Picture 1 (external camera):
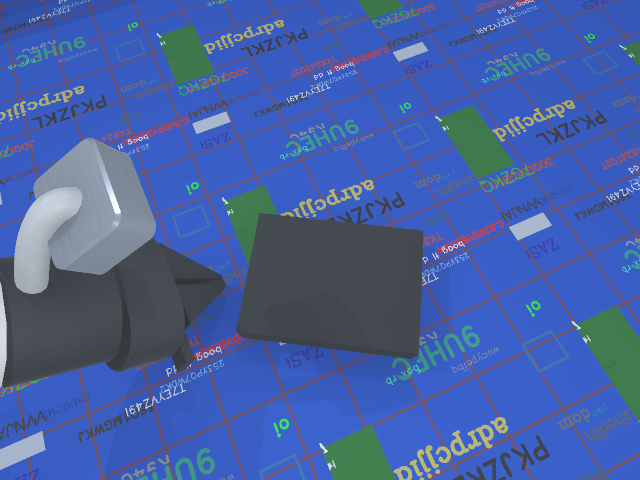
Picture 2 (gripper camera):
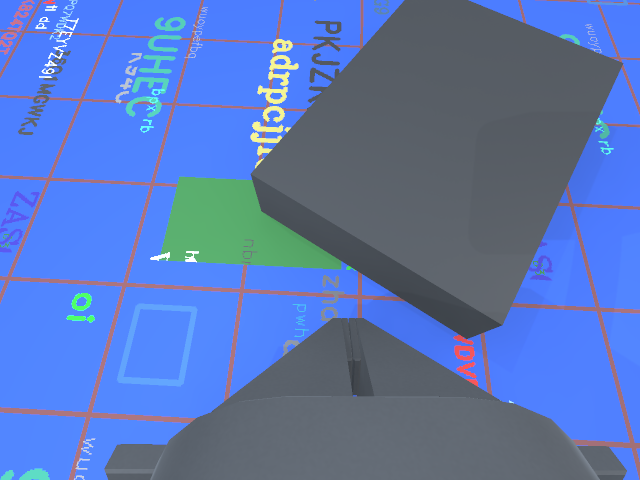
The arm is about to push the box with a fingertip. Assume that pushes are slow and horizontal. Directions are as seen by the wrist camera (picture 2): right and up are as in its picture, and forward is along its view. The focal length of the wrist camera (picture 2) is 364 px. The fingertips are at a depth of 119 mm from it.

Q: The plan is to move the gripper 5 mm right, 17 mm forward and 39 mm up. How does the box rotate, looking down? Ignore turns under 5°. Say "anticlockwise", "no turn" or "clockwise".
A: clockwise

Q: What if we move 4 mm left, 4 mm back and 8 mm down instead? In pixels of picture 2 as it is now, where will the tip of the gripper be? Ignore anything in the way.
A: (335, 361)

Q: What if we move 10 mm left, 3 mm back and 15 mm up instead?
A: (316, 290)
